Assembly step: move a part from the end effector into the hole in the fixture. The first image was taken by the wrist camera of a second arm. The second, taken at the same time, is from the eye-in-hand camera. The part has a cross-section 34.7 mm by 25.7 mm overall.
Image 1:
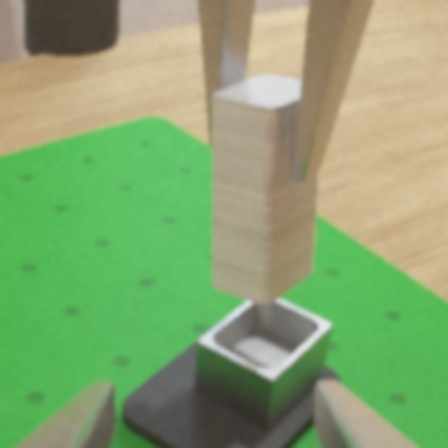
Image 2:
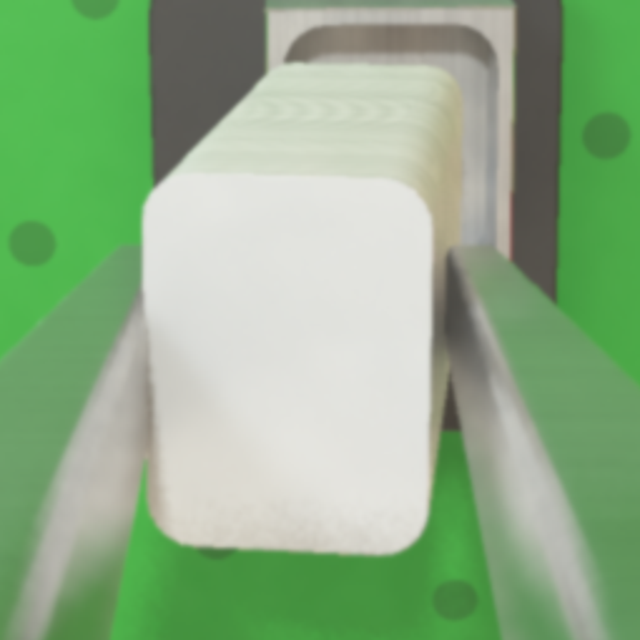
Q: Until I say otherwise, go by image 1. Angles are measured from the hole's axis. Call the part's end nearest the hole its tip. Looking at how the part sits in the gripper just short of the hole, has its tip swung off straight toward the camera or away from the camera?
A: Its tip has swung 6° toward the camera.
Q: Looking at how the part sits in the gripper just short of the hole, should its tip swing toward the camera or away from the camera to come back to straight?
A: Its tip should swing 6° away from the camera.
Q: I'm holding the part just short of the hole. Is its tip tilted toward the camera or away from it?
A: Toward the camera.
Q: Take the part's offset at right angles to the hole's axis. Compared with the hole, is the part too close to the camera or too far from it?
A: Too far
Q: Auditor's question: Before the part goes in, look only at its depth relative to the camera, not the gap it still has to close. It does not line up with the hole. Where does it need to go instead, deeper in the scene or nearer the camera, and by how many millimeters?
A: Nearer the camera, 2.9 mm
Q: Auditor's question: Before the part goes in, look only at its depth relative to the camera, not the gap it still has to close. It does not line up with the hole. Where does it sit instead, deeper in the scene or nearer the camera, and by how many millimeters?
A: Deeper in the scene, 2.9 mm
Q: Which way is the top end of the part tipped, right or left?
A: It's tipped left.
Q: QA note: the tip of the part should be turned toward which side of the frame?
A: Left
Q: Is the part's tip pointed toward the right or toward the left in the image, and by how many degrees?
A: Toward the right, 5°
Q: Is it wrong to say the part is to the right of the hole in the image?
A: Yes
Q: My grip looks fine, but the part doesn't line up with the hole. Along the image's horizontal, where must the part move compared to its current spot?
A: To the right of it.
